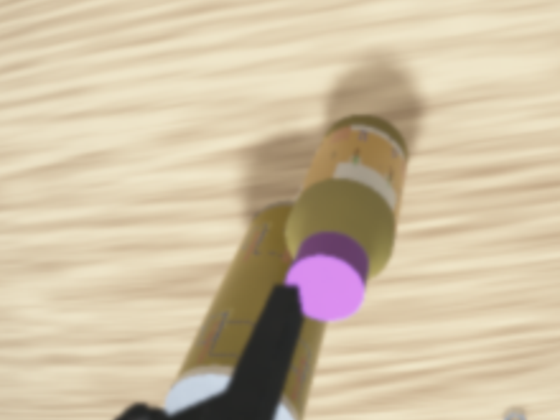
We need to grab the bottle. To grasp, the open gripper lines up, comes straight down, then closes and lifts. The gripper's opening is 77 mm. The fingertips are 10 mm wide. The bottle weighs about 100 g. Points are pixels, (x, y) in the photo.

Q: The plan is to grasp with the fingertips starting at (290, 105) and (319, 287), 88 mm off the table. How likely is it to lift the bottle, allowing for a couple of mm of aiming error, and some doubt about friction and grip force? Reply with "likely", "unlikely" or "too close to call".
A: too close to call
